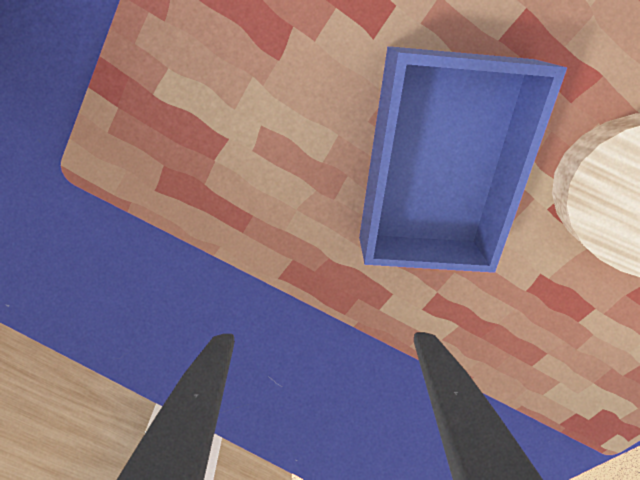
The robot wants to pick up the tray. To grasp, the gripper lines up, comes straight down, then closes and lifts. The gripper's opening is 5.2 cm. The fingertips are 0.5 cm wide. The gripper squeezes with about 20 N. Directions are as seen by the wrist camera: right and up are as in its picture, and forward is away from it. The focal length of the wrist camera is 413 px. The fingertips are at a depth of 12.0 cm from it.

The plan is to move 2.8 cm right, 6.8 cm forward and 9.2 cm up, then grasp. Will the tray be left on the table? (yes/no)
no
